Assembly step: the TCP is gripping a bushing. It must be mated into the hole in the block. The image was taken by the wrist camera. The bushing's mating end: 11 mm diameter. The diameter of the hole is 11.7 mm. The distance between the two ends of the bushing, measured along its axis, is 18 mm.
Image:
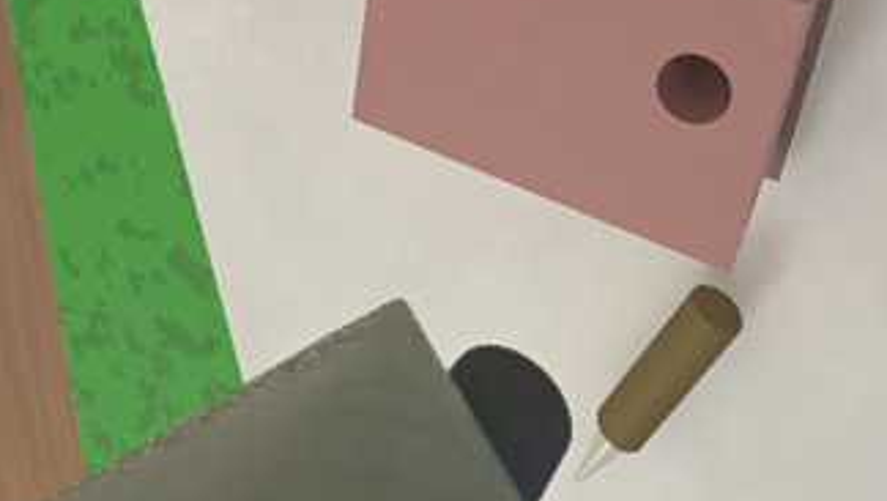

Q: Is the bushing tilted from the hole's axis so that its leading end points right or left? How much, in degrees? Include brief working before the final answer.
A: Leading end at [509, 406]
10 mm back along its center line: [449, 495]
If it were straight, that would be at [452, 498]
The difference has a component of 3.8 px left
At about 13.48 px/mm, that's 3.8 / 13.48 = 0.3 mm
Its back end leans asin(0.3 / 10) = 2° that way, so its leading end points right
Answer: 2° right
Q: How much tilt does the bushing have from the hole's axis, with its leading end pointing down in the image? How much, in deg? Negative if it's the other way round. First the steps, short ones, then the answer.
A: Leading end at [509, 406]
10 mm back along its center line: [449, 495]
If it were straight, that would be at [452, 498]
The difference has a component of 1.5 px up in the image
At about 11.39 px/mm, that's 1.5 / 11.39 = 0.1 mm
Its back end leans asin(0.1 / 10) = 1° that way, so its leading end points down in the image
Answer: 1
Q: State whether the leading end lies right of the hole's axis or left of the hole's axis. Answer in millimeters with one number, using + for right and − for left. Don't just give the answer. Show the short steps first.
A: Leading end at [509, 406], hole at [693, 89]
Gap along the axis ≈ 76.1 mm
Pushed straight in, it lands at [706, 84]
Its miss has a component of 13.3 px right
Scale that way ≈ 6.6 px/mm
Offset = 13.3 / 6.6 = 2.0 mm
Answer: 2.0
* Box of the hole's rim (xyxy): [656, 53, 731, 124]
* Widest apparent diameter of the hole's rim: 78 px
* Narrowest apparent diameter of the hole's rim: 68 px
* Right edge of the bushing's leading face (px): [572, 431]
